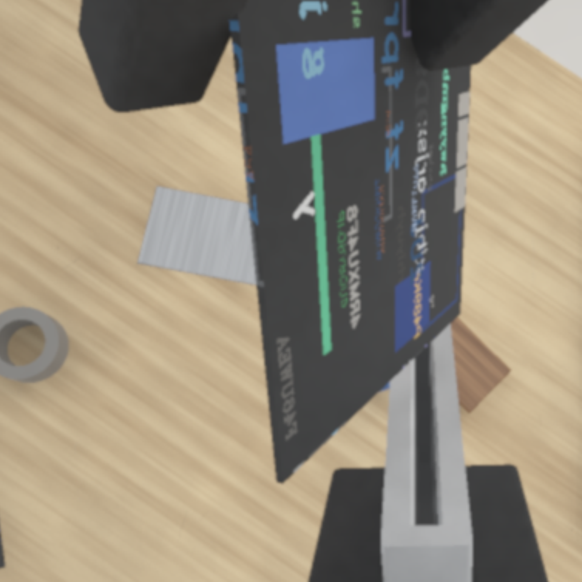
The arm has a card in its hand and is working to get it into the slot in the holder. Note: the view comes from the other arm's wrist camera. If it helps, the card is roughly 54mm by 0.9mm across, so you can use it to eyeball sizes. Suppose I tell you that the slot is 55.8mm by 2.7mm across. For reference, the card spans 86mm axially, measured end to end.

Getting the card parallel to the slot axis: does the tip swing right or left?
Right

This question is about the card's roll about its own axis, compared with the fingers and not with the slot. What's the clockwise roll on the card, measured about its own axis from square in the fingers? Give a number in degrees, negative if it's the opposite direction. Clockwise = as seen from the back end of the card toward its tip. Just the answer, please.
-29

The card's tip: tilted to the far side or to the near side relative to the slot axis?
Near side

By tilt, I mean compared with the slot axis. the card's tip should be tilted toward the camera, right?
no

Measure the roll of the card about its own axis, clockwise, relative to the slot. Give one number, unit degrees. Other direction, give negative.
25

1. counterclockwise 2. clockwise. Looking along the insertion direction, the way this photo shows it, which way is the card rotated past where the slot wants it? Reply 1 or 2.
2
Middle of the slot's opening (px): (423, 390)
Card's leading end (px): (388, 381)
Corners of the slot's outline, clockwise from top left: (414, 308), (429, 308), (438, 522), (414, 523)
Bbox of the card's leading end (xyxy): [283, 316, 457, 478]
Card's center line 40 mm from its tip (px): (385, 82)
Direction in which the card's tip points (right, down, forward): [-0.02, 0.89, 0.46]
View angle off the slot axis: 58°
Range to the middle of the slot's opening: 10.2 cm
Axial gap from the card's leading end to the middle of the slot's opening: 1.8 mm
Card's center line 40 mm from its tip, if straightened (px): (373, 84)
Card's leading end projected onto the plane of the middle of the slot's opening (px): (388, 391)
